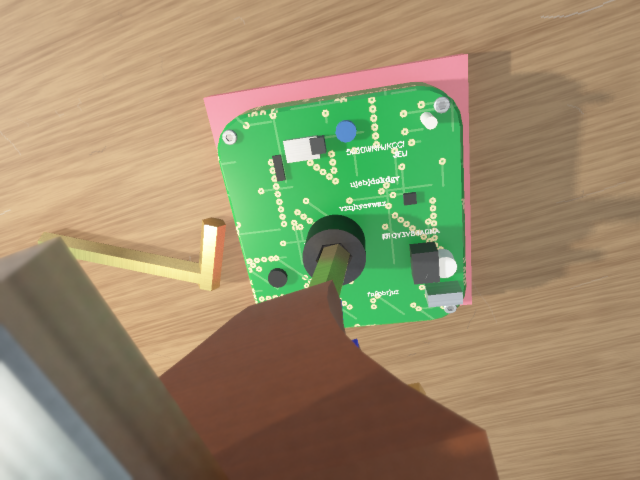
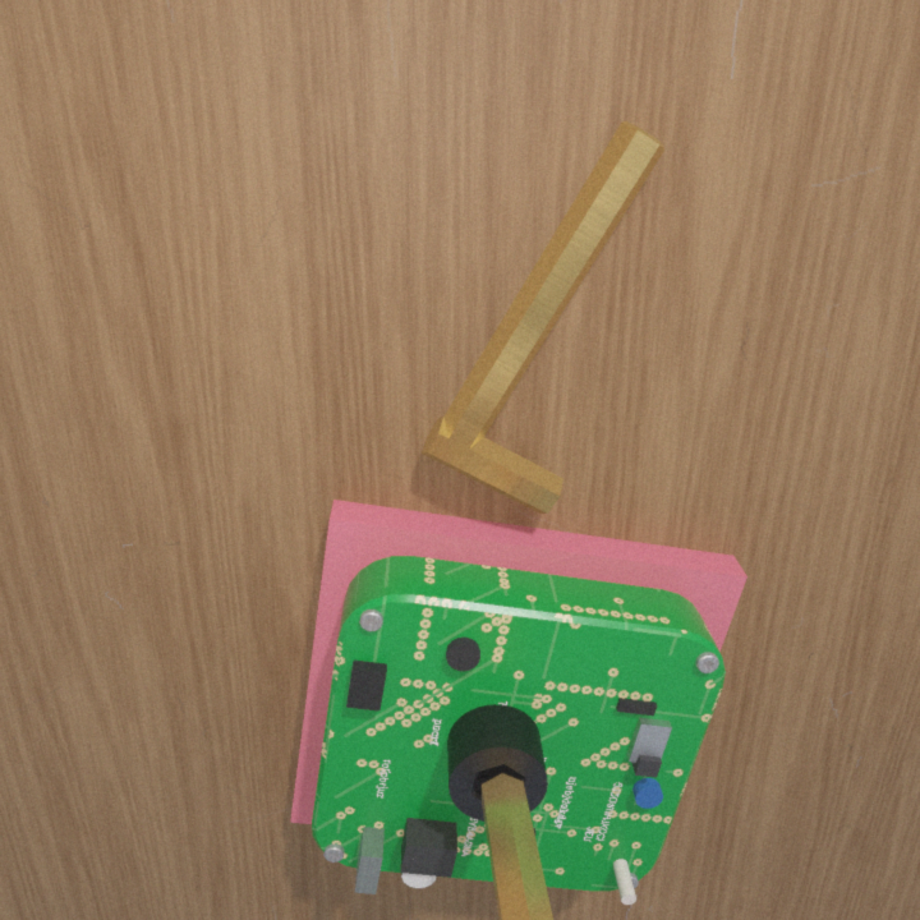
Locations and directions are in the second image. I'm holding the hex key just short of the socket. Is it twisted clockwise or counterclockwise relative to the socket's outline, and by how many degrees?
Counterclockwise, 11.0 degrees.
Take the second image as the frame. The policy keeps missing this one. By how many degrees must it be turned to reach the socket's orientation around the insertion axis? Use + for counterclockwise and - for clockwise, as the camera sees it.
-11.0°
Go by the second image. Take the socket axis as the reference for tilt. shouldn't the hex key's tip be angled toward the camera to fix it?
yes
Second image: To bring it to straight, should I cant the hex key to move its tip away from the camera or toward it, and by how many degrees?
Tip toward the camera, 4.2°
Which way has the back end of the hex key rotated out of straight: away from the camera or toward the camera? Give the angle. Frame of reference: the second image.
Toward the camera, 4.2°
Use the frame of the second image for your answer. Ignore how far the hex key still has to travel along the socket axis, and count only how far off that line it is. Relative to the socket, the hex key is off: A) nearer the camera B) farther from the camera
B
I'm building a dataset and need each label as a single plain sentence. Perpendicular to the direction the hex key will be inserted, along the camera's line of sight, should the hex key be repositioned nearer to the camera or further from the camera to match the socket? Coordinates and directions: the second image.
It should be repositioned nearer to the camera.
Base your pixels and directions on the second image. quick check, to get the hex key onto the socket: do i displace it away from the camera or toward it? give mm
toward the camera, 1 mm
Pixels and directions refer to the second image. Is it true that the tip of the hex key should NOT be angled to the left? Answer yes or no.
yes
